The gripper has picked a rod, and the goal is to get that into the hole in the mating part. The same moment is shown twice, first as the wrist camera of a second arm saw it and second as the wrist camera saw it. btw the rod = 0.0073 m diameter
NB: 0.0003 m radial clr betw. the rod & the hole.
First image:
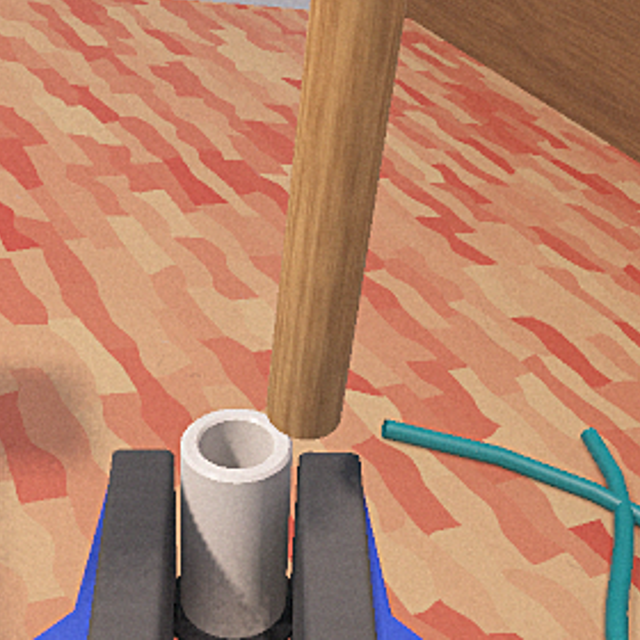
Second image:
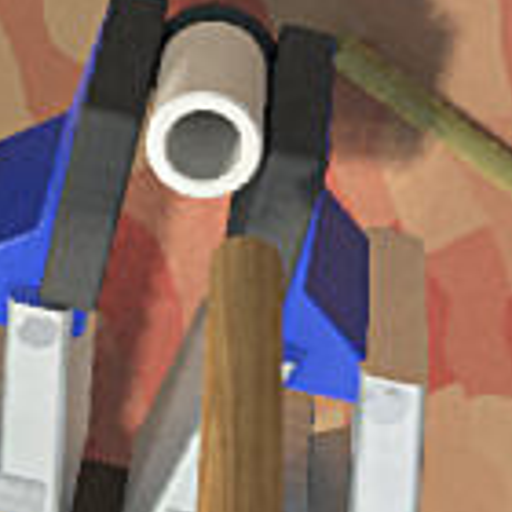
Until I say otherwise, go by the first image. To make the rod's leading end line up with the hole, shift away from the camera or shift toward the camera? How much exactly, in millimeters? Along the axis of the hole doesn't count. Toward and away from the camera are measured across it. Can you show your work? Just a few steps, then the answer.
The first image: tip at (303, 410), hole at (236, 441)
The second image: tip at (245, 265), hole at (204, 146)
Let g be the gap along the axis, d the offset away from the first image's camera, and s the offset to the right in the first image
s ≈ 6.6 mm
In the first image it looks 2.9 mm out along the axis: 0.78 g + 0.62 d - 0.02 s = 2.9
In the second image it looks 11.1 mm out along the axis: 0.41 g - 0.9 d + 0.15 s = 11.1
Solving: g = 9.4 mm, d = -6.9 mm
So: 6.9 mm away
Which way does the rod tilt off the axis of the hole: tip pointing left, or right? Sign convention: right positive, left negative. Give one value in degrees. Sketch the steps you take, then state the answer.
Tip at (303, 410)
30 mm back along its center line: (338, 149)
If it were straight, that would be at (317, 122)
The difference has a component of 20.0 px right
At about 11.88 px/mm, that's 20.0 / 11.88 = 1.7 mm
Its rear end leans asin(1.7 / 30) = 3° that way, so its tip points left
So: -3
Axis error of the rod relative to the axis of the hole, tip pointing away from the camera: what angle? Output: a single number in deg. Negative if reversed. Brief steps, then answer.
Tip at (303, 410)
30 mm back along its center line: (338, 149)
If it were straight, that would be at (317, 122)
The difference has a component of 22.5 px toward the camera
At about 4.74 px/mm, that's 22.5 / 4.74 = 4.7 mm
Its rear end leans asin(4.7 / 30) = 9° that way, so its tip points away from the camera
So: 9
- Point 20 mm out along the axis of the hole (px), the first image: (240, 274)
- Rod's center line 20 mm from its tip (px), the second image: (242, 402)
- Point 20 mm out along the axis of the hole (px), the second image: (194, 236)
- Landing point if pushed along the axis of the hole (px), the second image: (247, 222)
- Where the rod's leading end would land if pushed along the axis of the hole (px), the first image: (299, 489)
